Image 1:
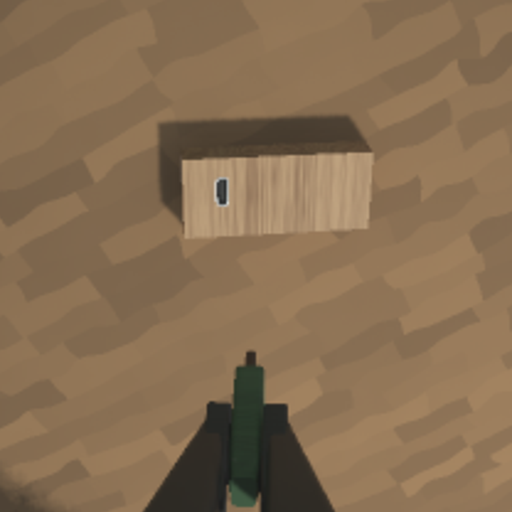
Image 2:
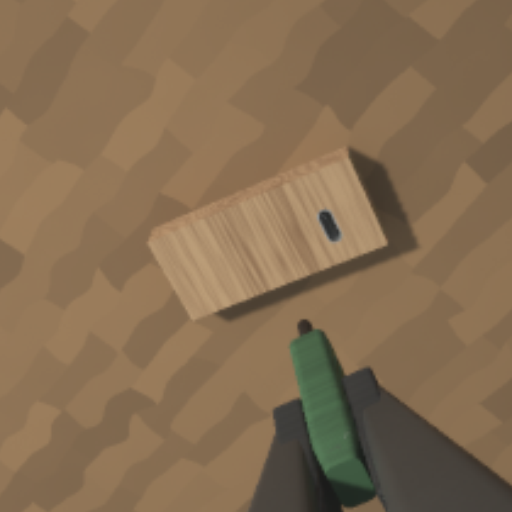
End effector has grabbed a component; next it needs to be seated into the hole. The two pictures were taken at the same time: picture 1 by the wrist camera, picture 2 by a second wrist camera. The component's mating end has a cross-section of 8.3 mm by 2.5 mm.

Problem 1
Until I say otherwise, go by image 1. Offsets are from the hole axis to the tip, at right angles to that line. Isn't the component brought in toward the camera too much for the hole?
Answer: No
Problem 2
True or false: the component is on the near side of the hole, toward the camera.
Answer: False
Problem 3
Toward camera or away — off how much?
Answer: 10.7 mm away from the camera.
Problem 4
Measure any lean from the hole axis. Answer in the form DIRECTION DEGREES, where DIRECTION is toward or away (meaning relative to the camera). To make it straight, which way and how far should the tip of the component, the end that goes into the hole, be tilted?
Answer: toward 2
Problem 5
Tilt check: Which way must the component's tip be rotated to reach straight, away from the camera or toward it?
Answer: The tip must be rotated 2° toward the camera.
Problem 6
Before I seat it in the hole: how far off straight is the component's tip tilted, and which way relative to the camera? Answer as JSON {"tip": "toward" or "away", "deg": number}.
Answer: {"tip": "away", "deg": 2}
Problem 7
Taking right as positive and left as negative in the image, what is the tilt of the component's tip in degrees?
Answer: 9°
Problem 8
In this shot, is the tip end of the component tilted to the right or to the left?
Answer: It's tilted to the right.
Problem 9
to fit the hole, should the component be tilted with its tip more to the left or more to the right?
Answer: left
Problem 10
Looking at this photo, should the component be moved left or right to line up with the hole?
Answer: It should be moved right.
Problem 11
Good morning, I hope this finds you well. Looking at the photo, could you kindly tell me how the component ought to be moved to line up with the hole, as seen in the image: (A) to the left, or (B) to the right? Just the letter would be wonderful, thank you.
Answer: B
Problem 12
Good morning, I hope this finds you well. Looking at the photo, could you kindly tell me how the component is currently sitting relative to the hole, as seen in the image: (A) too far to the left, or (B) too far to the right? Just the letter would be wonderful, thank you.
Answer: A
